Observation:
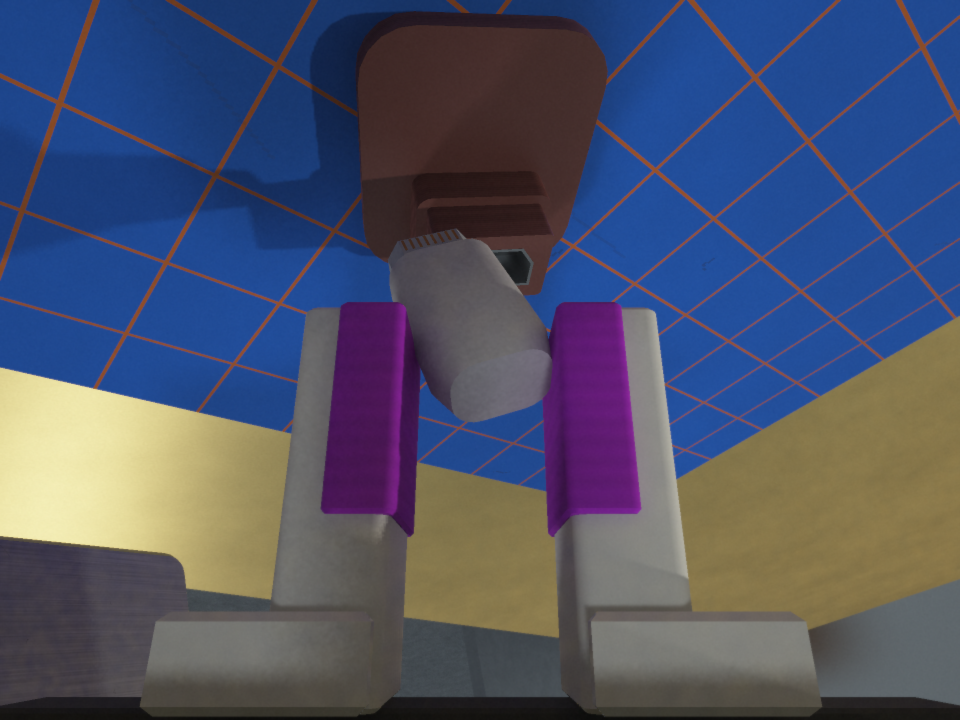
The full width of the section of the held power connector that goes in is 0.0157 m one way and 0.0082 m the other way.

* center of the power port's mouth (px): [491, 269]
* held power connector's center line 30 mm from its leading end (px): [482, 349]
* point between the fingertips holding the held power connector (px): [480, 339]
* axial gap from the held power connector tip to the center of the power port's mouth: 2.6 mm
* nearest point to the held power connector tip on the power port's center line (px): [493, 278]
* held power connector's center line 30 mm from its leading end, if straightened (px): [456, 381]
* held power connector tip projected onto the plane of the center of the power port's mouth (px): [427, 244]
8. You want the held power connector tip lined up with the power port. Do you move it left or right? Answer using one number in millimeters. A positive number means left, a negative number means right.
-10.8
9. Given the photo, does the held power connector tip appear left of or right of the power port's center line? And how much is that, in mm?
left, 10.8 mm
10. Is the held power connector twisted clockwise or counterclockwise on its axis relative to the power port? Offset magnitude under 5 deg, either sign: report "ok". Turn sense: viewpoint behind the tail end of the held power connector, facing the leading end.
counterclockwise
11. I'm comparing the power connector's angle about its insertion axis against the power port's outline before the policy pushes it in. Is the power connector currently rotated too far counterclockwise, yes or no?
Yes.
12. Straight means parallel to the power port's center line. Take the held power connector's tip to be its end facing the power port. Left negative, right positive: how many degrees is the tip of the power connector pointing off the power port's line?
-10°
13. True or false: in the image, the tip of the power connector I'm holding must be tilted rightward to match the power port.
True
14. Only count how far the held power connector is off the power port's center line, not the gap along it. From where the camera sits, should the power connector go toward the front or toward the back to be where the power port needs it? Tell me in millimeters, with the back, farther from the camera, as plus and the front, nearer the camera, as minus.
+10.6 mm
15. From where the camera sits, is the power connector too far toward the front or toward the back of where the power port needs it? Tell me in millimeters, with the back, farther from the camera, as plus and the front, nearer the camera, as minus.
-10.6 mm
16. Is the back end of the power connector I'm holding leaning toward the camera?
Yes.
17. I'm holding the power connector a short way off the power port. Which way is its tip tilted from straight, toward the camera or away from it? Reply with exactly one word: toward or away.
away
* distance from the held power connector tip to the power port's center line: 15.1 mm
